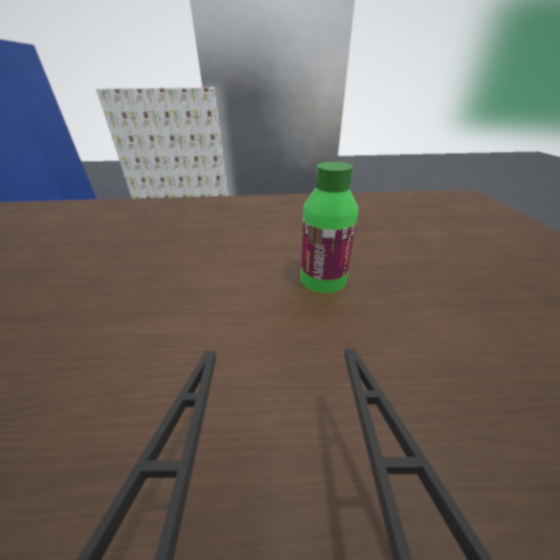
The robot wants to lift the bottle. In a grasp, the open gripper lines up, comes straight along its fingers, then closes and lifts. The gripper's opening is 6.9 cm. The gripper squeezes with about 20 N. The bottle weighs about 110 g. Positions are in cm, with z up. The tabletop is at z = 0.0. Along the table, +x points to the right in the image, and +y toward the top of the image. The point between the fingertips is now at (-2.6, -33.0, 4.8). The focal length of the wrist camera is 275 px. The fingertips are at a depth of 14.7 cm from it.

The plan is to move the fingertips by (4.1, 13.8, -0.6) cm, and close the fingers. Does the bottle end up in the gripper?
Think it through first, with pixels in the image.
Open fingertips: (286, 241) and (359, 240)
Their height above the table: 4.2 cm
Way in: clear.
The fingers overlap it by 2.7 cm from their tips.
Width at the pads: 4.5 cm
Once gripped, the pads press on it head-on.
Weight: about 110 g
Center of mass: (327, 237)
The pads can hold that.
Answer: Yes

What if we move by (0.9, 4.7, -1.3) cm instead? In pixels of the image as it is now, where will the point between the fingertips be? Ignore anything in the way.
(293, 311)

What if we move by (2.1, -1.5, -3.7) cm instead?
(317, 416)

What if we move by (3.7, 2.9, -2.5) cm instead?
(336, 342)

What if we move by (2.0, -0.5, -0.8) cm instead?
(318, 371)
